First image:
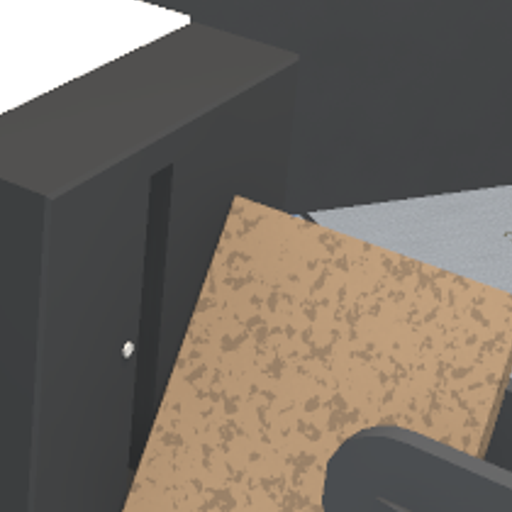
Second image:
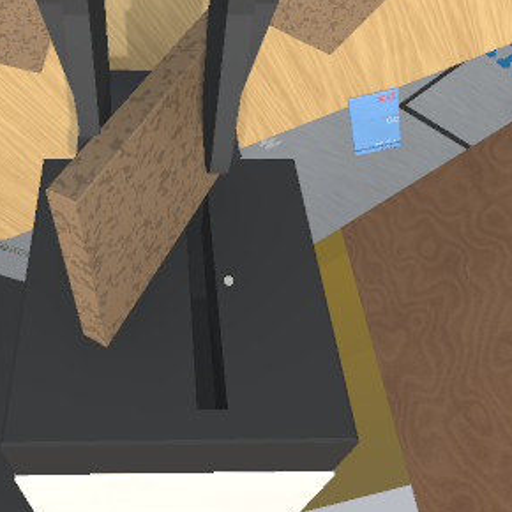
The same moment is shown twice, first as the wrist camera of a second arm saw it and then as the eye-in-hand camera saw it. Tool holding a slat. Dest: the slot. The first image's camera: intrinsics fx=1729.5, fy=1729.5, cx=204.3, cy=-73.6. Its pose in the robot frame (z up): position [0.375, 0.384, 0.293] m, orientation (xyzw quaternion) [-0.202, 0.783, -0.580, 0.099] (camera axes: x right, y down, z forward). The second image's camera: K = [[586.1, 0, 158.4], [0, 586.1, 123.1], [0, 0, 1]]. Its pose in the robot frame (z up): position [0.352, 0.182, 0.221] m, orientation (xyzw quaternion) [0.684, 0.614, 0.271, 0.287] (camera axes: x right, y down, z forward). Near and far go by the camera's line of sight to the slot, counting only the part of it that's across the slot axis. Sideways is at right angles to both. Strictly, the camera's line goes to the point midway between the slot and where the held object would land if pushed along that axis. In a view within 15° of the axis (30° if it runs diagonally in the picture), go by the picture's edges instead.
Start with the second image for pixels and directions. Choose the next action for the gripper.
Tilt the slat's rear end 3 degrees right, pivoting on its leading end. Twist it 31 degrees counterclockwise, as seen from its rear end. Shift the slat 10.2 mm right and 7.8 mm towards the camera. Then slide it straight in.
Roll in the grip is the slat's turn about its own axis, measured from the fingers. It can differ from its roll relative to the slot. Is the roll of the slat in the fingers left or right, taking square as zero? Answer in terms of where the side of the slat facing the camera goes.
Left
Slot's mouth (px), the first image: (149, 332)
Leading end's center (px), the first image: (182, 362)
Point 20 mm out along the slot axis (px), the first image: (265, 381)
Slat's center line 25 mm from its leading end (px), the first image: (328, 422)
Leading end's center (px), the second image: (160, 243)
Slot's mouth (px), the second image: (202, 281)
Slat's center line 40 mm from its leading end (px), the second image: (154, 119)
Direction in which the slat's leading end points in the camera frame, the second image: [0.03, 0.71, 0.71]
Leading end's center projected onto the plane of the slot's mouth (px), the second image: (160, 245)
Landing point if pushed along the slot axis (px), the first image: (178, 360)
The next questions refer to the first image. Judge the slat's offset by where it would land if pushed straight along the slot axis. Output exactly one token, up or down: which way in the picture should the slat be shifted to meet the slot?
up
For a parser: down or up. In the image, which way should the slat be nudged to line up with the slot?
up
